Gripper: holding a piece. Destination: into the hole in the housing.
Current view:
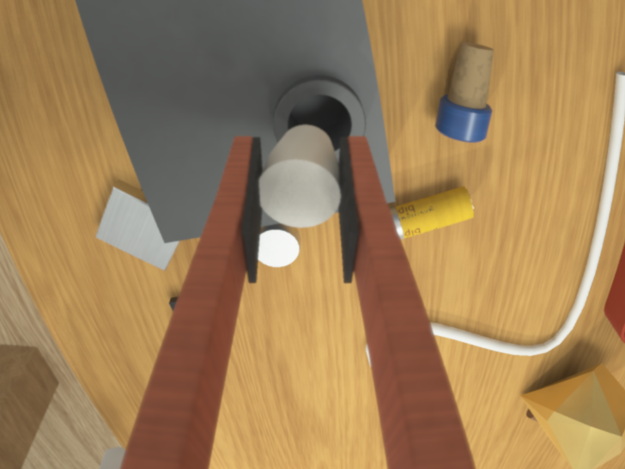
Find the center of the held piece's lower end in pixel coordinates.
(306, 147)
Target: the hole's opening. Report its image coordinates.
(319, 125)
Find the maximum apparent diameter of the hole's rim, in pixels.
64 px
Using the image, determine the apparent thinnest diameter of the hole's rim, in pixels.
60 px
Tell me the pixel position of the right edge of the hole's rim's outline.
(351, 123)
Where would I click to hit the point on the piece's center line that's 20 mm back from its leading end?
(299, 186)
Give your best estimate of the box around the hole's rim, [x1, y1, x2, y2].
[287, 94, 351, 154]
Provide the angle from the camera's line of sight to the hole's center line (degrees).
20°
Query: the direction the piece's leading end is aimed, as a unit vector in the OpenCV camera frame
[0.13, -0.57, 0.81]
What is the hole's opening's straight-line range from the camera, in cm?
14.7 cm
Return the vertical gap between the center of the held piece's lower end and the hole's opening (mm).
11.5 mm
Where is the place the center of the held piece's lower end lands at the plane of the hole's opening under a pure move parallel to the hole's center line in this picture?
(306, 133)
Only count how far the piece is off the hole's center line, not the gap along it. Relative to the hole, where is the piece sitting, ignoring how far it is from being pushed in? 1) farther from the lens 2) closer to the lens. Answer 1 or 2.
1
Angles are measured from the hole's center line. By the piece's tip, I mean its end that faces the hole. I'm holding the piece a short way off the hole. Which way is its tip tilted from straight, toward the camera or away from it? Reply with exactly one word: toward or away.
toward
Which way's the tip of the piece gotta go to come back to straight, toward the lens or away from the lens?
Away
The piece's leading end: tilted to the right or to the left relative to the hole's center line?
Right
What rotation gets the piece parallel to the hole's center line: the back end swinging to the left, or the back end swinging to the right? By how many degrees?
Right, 6°
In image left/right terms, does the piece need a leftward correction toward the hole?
No
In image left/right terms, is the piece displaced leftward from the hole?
Yes
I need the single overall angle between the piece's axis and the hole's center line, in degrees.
10°
